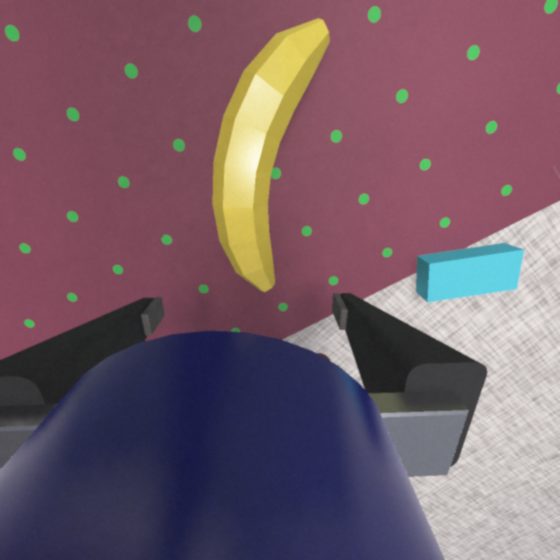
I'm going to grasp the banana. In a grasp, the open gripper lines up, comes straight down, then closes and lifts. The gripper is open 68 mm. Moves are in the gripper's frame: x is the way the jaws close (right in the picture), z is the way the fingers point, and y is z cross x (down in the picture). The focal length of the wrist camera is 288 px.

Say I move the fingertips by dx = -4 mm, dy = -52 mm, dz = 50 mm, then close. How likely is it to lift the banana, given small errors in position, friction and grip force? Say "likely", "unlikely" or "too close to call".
likely

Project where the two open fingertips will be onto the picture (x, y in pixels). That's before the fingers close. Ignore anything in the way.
[171, 164] and [310, 162]

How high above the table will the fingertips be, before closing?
9 mm

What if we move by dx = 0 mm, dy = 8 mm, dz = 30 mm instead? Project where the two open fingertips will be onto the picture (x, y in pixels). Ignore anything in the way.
[186, 292] and [319, 289]

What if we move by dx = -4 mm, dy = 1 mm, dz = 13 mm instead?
[164, 295] and [317, 291]

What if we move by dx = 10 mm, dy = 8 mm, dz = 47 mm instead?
[212, 279] and [332, 277]

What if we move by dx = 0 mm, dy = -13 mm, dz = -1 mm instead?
[157, 277] and [334, 273]
